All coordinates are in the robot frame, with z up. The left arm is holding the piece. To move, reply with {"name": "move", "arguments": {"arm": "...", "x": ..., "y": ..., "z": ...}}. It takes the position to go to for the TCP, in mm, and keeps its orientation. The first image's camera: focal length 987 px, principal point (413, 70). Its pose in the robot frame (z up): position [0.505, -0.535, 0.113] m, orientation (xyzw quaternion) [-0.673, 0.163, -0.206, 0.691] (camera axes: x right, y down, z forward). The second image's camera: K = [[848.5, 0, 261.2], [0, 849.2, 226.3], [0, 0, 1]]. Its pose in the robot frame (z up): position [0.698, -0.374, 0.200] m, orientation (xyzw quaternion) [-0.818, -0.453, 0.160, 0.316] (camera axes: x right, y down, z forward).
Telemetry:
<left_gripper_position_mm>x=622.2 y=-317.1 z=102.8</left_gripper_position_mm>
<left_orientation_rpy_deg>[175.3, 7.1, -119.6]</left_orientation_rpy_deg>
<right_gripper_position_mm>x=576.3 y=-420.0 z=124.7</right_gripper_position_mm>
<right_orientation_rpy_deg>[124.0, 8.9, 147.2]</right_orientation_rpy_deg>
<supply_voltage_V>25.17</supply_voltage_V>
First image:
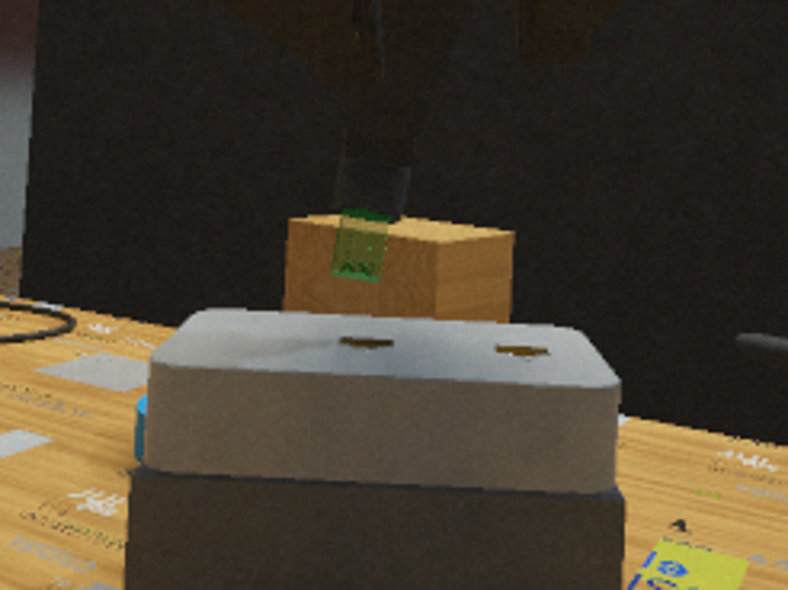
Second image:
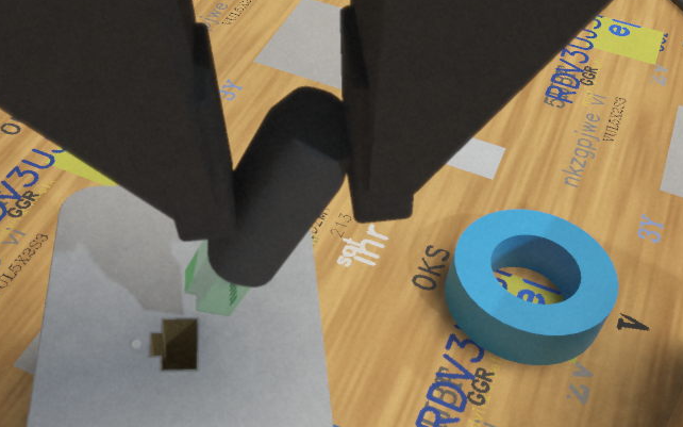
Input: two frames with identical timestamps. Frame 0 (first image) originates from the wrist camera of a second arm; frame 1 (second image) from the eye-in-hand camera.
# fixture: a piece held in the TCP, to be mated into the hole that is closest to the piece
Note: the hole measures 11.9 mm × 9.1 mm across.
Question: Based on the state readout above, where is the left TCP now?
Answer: x=622.2 y=-317.1 z=102.8
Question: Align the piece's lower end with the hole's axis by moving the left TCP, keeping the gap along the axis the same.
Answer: {"name": "move", "arguments": {"arm": "left", "x": 621.9, "y": -324.7, "z": 102.8}}
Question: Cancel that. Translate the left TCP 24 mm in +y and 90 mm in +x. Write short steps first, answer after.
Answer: Now at x=622.2 y=-317.1 z=102.8
Move by x=90.0 y=24.0 z=0.0
x: 622.2 + 90.0 = 712.2
y: -317.1 + 24.0 = -293.1
z: 102.8 + 0.0 = 102.8
Answer: {"name": "move", "arguments": {"arm": "left", "x": 712.2, "y": -293.1, "z": 102.8}}
